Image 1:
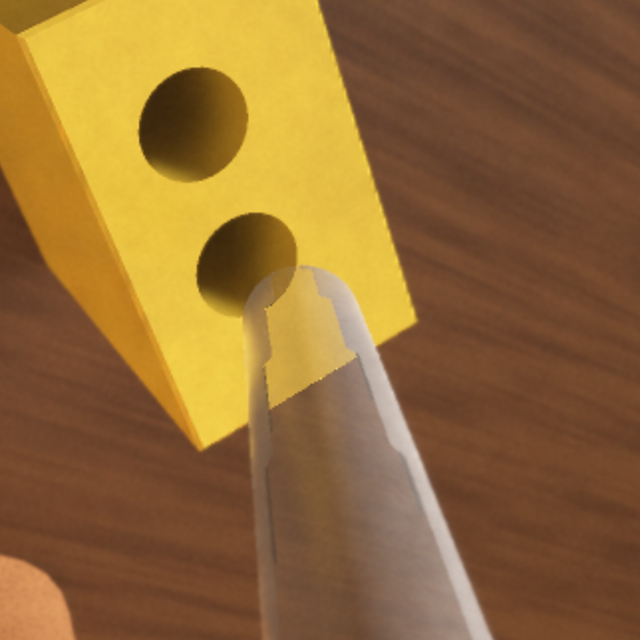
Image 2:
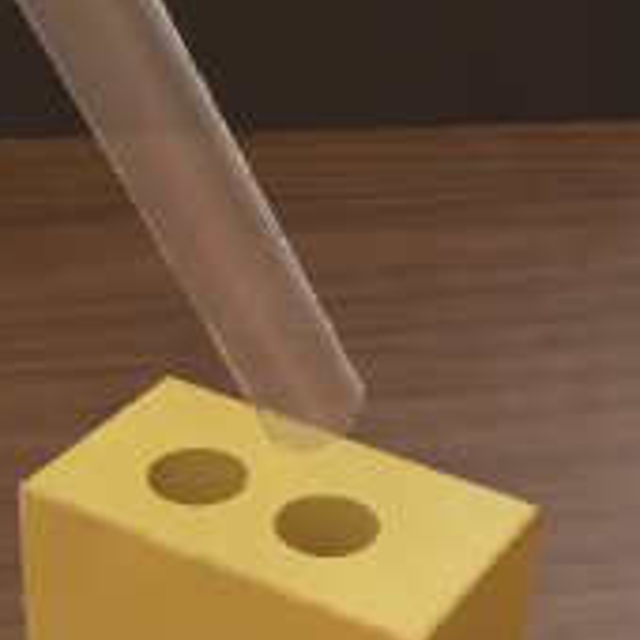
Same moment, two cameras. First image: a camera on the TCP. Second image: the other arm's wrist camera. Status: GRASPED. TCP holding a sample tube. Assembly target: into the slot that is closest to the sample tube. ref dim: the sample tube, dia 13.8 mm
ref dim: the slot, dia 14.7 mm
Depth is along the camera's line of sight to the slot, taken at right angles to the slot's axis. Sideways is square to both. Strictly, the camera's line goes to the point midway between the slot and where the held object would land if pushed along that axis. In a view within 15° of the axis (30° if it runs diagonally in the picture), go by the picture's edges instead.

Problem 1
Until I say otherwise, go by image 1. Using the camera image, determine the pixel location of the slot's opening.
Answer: [247, 265]
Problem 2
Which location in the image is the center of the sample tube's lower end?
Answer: [300, 320]
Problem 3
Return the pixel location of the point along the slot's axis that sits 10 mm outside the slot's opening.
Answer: [283, 295]
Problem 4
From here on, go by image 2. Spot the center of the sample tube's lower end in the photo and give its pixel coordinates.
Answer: [318, 416]
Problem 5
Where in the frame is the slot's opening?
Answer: [326, 525]
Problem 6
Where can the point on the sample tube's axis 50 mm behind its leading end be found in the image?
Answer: [151, 113]
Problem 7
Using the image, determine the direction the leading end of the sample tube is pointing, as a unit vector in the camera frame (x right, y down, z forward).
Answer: [0.39, 0.73, 0.57]
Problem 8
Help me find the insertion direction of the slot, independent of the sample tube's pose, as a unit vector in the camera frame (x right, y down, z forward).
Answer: [-0.04, 0.87, 0.49]
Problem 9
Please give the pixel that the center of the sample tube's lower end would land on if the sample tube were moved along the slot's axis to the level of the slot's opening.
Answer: [313, 527]
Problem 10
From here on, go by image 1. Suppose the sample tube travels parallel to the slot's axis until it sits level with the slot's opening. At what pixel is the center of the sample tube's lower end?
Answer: [235, 264]
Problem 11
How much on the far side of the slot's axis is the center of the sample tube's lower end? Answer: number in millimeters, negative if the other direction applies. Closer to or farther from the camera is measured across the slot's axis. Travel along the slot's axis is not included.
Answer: -1.7
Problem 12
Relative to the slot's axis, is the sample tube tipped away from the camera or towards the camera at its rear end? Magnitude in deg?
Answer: Towards, 24 degrees
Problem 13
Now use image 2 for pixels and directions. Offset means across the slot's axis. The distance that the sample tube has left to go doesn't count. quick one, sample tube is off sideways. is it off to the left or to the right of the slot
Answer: to the left
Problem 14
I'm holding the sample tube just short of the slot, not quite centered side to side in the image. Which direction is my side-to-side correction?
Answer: Rightward.
